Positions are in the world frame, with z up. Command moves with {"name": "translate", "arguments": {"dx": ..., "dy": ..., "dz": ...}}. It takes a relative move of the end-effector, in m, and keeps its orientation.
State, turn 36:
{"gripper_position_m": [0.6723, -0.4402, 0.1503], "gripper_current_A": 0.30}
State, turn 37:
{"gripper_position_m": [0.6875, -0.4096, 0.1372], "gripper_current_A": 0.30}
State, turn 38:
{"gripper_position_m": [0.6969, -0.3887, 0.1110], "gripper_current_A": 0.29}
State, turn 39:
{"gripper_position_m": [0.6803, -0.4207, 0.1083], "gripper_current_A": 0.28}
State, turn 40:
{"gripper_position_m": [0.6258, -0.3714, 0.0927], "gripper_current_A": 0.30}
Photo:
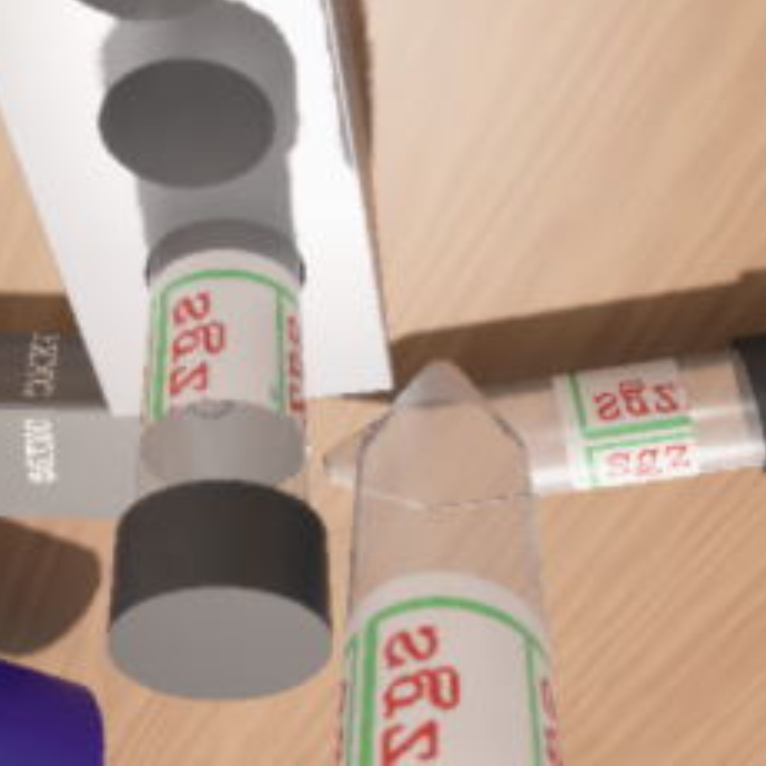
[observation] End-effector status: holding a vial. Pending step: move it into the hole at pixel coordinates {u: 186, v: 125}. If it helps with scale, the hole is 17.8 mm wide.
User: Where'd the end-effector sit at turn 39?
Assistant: [0.6803, -0.4207, 0.1083]
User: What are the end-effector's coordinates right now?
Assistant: [0.6258, -0.3714, 0.0927]
